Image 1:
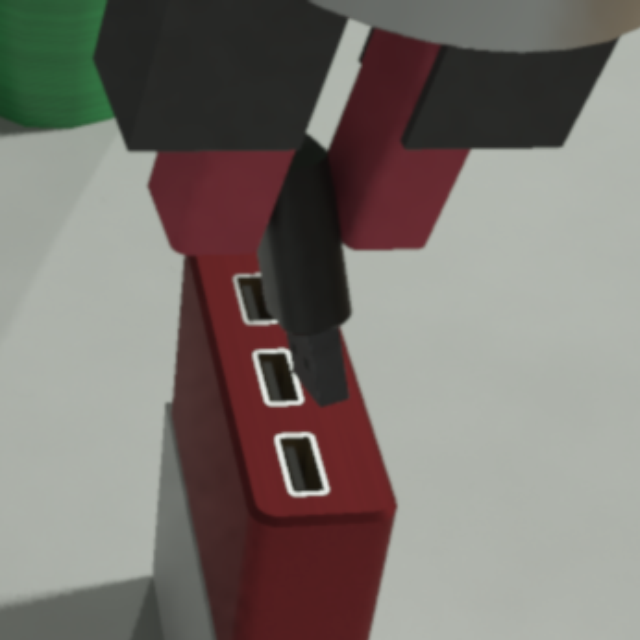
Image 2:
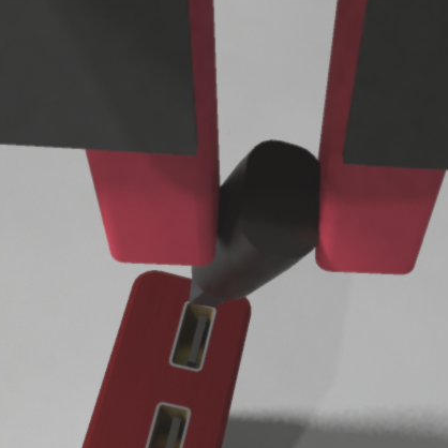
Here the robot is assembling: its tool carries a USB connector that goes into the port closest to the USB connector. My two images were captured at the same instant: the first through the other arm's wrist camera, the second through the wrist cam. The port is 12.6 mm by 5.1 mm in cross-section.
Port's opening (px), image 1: [301, 464]
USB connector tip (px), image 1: [320, 386]
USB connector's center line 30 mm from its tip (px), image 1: [290, 195]
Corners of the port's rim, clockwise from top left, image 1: [277, 437], [310, 435], [326, 491], [292, 493]
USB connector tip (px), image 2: [206, 270]
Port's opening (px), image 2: [193, 335]
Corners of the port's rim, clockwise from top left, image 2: [187, 302], [214, 309], [199, 369], [171, 363]
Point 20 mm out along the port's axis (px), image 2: [203, 283]
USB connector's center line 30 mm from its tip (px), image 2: [266, 215]
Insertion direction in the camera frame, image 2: [-0.25, 0.39, 0.89]
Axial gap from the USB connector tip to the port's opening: 18.5 mm
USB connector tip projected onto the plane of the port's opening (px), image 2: [196, 319]
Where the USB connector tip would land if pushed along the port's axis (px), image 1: [306, 479]

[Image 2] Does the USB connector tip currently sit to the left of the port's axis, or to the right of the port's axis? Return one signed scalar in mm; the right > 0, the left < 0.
0.1

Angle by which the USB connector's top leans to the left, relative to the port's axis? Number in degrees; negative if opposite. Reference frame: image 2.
-11.2

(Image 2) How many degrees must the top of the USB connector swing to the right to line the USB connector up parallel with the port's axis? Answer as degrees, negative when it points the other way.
-11.2

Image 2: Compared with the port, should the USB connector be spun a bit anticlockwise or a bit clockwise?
clockwise

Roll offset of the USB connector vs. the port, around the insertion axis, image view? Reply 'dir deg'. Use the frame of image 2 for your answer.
ccw 8.8

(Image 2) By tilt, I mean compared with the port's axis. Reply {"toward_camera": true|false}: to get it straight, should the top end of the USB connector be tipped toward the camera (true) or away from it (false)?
{"toward_camera": false}

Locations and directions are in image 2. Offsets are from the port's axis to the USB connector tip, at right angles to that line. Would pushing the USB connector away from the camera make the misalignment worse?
Yes

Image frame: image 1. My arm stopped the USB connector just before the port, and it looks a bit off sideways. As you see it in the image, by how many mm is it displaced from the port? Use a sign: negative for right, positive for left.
-1.1 mm

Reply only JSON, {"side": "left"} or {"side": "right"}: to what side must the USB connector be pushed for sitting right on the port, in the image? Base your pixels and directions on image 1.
{"side": "left"}
